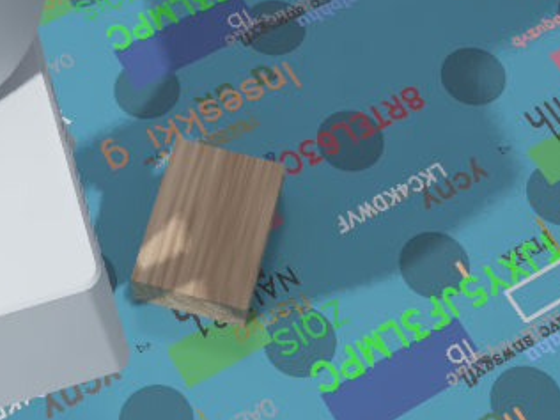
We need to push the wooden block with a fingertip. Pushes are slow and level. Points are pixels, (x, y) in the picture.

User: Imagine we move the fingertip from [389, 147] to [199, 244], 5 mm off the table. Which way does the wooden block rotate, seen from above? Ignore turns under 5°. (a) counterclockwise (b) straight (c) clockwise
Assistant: a
